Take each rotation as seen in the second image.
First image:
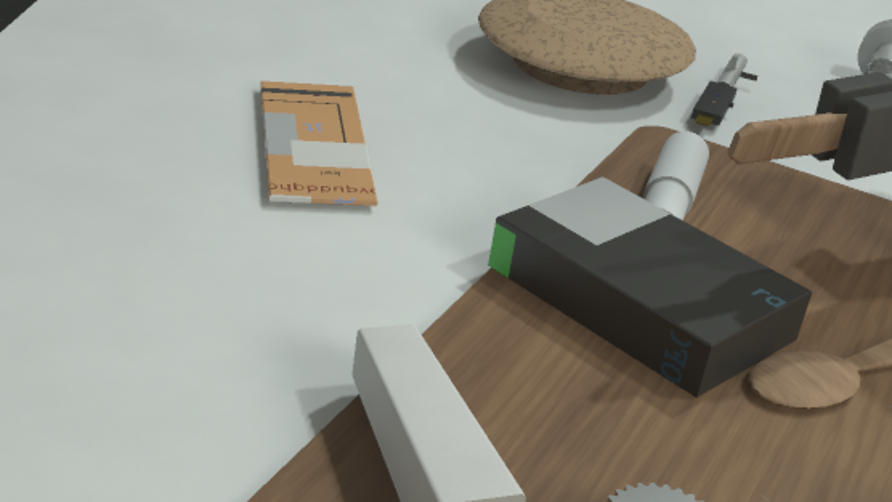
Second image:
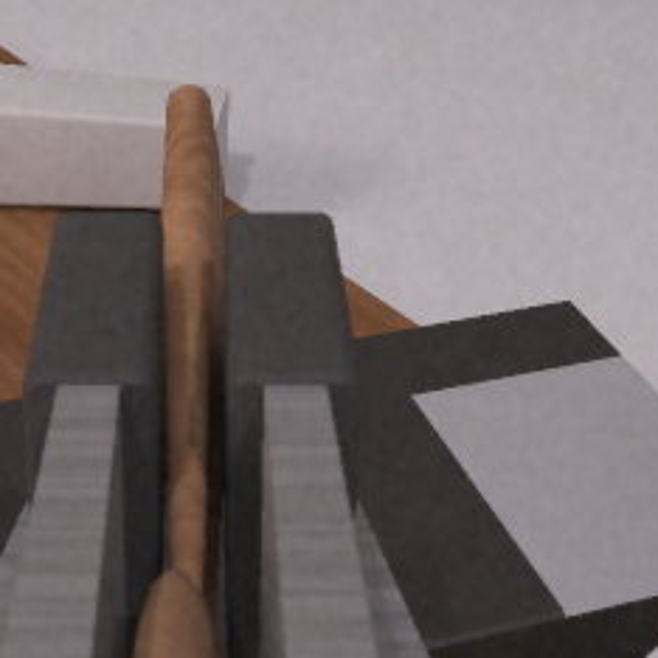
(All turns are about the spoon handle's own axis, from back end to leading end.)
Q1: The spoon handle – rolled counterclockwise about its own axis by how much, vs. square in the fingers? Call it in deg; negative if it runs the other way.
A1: 8
